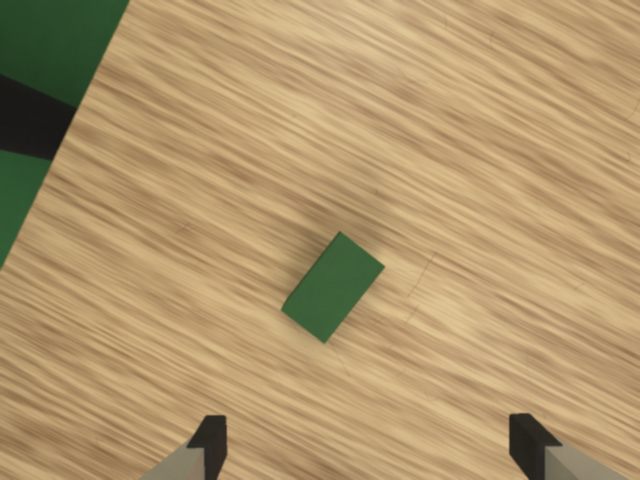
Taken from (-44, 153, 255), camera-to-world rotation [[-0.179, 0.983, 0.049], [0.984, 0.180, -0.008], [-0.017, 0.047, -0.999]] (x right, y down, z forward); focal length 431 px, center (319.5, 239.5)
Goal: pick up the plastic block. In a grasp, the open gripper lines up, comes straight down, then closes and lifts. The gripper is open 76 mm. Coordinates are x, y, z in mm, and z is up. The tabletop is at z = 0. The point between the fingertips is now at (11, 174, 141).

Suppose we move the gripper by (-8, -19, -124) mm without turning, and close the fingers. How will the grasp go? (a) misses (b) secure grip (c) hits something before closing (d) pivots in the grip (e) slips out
b

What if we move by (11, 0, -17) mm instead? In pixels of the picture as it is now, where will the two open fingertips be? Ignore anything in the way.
(233, 444) and (478, 443)
